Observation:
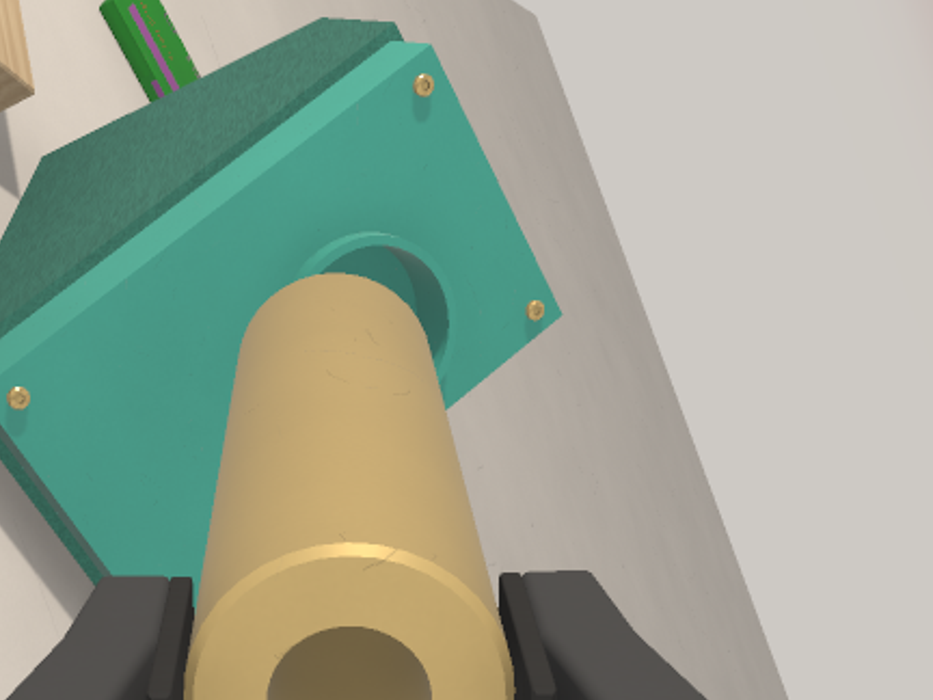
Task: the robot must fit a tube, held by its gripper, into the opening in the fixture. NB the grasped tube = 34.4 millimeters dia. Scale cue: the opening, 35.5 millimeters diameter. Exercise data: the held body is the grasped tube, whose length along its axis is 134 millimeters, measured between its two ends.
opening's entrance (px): [372, 335]
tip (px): [334, 369]
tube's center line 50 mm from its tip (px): [338, 455]
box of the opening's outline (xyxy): [293, 245, 448, 421]
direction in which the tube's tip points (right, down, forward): [0.01, -0.38, 0.92]
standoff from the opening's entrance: 31.1 mm
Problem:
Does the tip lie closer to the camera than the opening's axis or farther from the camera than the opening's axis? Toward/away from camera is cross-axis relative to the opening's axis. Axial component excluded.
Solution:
closer
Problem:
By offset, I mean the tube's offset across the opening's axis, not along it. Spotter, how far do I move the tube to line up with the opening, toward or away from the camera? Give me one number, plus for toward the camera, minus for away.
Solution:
-23.5 mm
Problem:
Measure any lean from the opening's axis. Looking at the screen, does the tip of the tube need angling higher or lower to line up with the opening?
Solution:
Lower
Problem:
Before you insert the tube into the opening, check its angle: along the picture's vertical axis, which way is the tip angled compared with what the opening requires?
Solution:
Up
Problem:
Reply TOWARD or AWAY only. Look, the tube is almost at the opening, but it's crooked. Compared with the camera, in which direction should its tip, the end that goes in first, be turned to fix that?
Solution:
TOWARD
